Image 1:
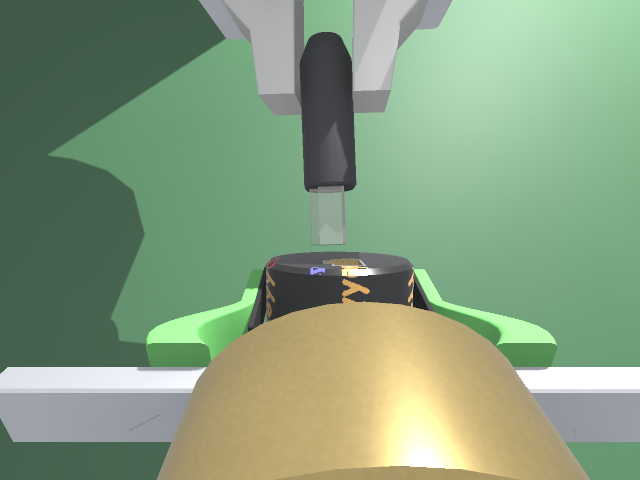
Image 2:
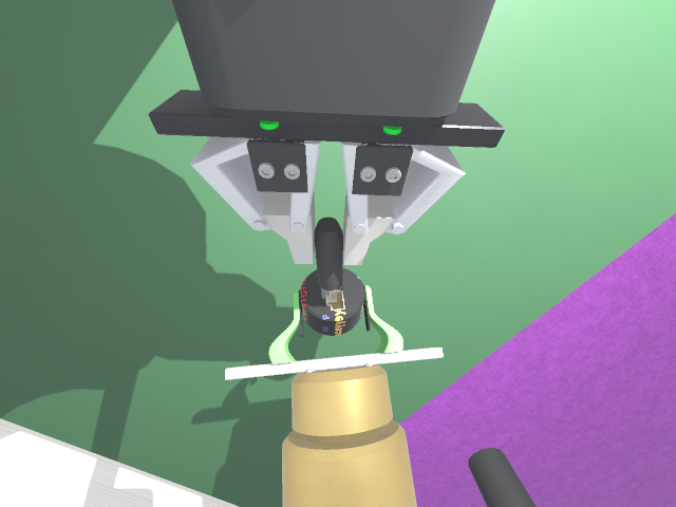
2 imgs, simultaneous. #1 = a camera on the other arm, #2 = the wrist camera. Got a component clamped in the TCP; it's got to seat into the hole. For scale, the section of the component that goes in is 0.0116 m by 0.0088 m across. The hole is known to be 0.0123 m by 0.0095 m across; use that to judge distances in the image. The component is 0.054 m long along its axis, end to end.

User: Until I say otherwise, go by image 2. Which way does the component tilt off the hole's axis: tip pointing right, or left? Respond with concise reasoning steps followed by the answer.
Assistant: Tip at [330, 294]
50 mm back along its center line: [328, 230]
If it were straight, that would be at [333, 235]
The difference has a component of 5.3 px left
At about 2.16 px/mm, that's 5.3 / 2.16 = 2.5 mm
Its rear end leans asin(2.5 / 50) = 3° that way, so its tip points right
So: right
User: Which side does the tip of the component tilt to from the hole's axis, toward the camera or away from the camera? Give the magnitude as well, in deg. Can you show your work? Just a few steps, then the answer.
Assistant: If it were straight, the component would be seen about 32° from end-on
It's seen about 36° from end-on
Its rear end leans 36 - 32 = 4° away from the camera, so its tip points toward the camera
So: toward, 4 deg
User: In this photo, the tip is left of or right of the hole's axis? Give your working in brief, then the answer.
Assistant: Tip at [330, 294], hole at [337, 300]
Gap along the axis ≈ 4.6 mm
Pushed straight in, it lands at [330, 298]
Its miss has a component of 6.4 px left
Scale that way ≈ 1.61 px/mm
Offset = 6.4 / 1.61 = 4.0 mm
So: left
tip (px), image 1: [332, 244]
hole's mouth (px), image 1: [346, 262]
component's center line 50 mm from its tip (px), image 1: [325, 58]
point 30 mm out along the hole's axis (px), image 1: [347, 147]
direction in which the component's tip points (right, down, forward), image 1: [0.04, 1.00, 0.01]
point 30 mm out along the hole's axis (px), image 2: [339, 270]
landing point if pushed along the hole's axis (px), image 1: [332, 261]
